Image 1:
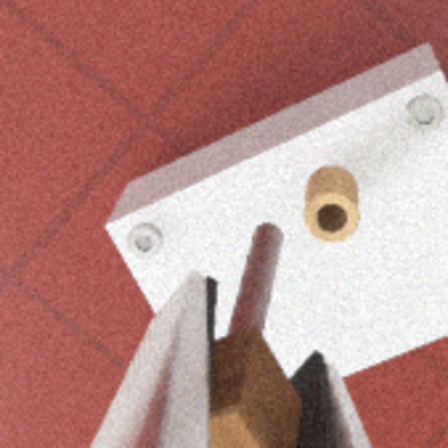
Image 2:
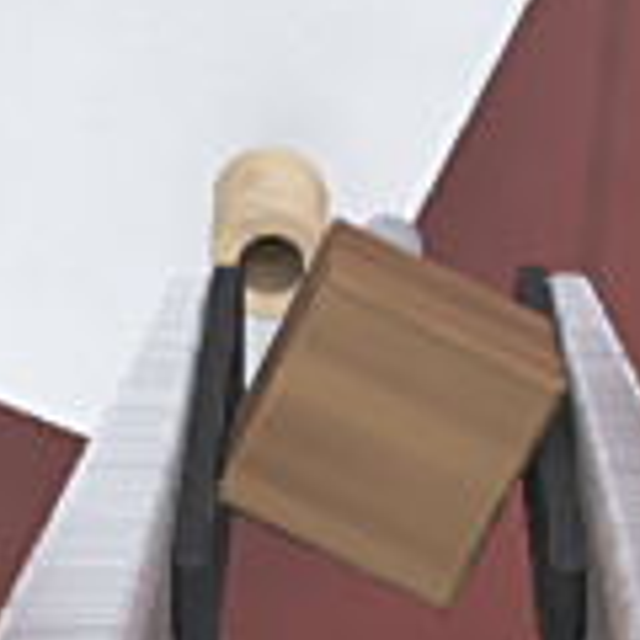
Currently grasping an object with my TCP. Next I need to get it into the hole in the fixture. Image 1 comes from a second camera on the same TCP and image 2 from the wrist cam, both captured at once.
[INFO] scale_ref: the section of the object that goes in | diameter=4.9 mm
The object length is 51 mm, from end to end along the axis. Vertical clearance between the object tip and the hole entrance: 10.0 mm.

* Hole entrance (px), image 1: (331, 218)
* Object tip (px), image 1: (268, 235)
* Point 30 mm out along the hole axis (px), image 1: (332, 294)
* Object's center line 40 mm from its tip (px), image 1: (228, 402)
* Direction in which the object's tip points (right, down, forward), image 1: [0.15, -0.51, 0.85]
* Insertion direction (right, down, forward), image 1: [0.07, -0.35, 0.93]
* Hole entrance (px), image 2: (270, 265)
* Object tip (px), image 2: (387, 247)
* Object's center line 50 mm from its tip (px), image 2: (389, 441)
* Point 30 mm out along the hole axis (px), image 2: (273, 445)
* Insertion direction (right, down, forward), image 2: [-0.05, -0.31, 0.95]
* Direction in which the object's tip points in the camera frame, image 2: [0.00, -0.12, 0.99]
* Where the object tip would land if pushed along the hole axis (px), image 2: (380, 196)
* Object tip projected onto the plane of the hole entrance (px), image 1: (271, 212)
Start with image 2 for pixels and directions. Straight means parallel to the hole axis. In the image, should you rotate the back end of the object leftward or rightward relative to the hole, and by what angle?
Rightward, 2.1°
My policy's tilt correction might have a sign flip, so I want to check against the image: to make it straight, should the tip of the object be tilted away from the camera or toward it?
The tip should be tilted toward the camera.
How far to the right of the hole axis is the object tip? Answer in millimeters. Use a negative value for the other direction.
9
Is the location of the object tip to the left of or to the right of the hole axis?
Right
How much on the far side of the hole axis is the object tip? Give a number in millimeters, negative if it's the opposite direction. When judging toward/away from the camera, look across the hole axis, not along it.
-5
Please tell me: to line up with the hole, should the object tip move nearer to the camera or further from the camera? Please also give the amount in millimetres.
Further, 5 mm
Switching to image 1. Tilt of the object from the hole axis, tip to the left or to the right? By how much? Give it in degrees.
Right, 3.9°
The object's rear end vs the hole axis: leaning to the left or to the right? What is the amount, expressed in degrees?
Left, 3.9°
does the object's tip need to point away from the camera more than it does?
yes
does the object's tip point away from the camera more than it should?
no
